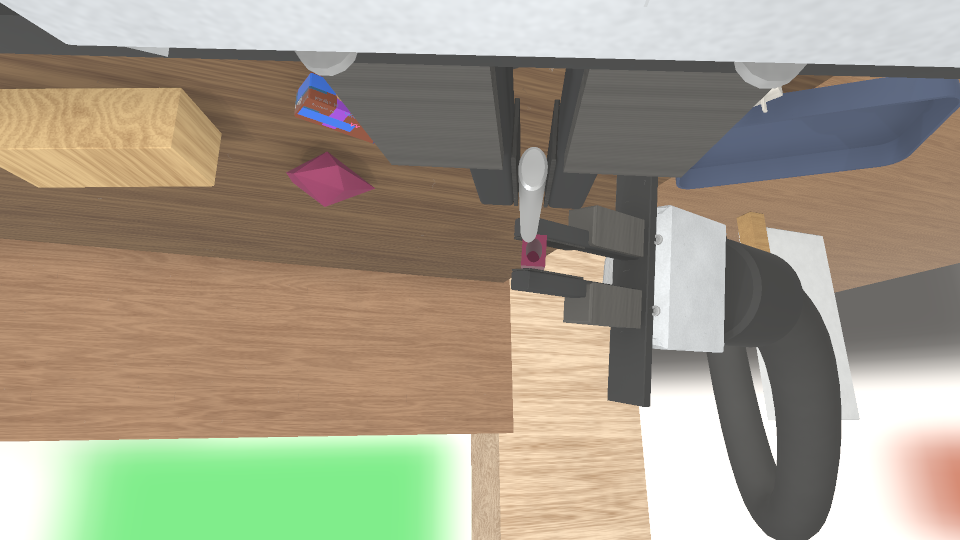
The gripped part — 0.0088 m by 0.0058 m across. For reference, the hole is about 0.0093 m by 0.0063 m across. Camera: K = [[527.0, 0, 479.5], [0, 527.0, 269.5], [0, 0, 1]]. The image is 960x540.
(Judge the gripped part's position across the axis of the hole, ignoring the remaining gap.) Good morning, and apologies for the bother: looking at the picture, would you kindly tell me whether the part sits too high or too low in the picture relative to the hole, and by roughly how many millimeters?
Too high, by 4 mm

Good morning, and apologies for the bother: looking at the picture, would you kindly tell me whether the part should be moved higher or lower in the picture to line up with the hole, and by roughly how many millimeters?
Lower, by 4 mm

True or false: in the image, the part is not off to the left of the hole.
False

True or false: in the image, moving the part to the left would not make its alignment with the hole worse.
False

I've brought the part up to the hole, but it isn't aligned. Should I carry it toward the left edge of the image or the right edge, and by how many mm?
The right edge, 2 mm

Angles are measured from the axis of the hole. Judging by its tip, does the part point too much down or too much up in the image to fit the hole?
up
